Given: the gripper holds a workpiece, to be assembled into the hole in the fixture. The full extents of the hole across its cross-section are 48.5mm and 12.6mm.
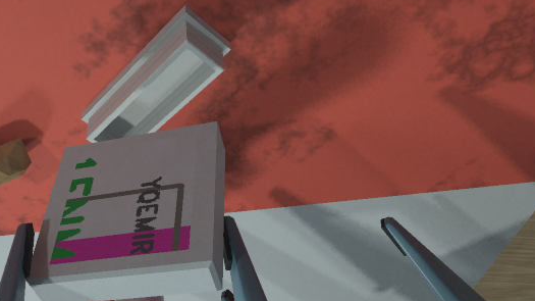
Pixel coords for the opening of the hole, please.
[151, 107]

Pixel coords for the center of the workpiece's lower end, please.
[144, 146]

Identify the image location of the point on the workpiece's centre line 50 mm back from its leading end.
[122, 282]

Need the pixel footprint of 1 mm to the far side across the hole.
2.4

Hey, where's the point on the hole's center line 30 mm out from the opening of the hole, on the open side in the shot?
[149, 168]

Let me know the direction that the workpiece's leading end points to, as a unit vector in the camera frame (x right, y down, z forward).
[0.11, -0.73, 0.67]

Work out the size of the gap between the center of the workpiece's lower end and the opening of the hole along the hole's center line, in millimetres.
25.3 mm

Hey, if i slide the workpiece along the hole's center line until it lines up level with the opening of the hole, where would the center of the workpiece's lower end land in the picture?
[145, 96]

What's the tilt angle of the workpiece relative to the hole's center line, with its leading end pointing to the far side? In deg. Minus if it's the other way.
0

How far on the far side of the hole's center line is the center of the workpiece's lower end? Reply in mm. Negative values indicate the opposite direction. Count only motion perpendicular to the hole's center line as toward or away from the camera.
-4.4

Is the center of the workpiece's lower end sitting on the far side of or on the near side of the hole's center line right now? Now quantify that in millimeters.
near side, 4.4 mm

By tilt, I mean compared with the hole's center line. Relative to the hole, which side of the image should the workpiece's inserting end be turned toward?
Left

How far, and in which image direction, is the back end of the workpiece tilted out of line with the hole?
5° to the left

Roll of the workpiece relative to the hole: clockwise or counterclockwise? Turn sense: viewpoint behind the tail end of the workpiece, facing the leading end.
clockwise

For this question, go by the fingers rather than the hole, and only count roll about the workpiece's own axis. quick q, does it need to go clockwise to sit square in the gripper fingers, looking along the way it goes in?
yes

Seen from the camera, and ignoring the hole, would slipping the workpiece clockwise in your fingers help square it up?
Yes

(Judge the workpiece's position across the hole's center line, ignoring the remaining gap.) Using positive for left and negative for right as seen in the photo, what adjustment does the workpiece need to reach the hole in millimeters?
-2.0 mm

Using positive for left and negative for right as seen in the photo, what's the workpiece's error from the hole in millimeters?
+2.0 mm
